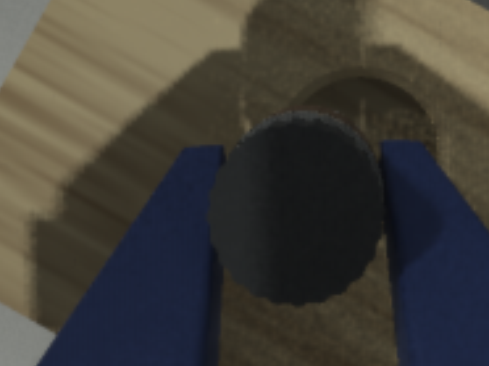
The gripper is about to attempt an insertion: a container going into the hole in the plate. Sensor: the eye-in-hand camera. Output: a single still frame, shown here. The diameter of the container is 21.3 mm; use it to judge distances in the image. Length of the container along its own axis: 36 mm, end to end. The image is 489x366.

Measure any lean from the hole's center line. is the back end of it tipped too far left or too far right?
left
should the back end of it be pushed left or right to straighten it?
right
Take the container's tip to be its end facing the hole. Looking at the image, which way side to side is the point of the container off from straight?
Right
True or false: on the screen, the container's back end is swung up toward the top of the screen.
True
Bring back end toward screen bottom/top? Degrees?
Toward screen bottom, 5°
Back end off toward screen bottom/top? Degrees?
Toward screen top, 5°
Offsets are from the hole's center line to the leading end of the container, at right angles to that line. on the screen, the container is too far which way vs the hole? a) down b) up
b
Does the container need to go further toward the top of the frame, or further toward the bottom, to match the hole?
Further toward the bottom
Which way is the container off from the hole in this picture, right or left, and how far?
Left, 10 mm
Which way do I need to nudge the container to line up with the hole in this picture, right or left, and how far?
Right, 10 mm
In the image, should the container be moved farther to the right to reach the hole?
Yes
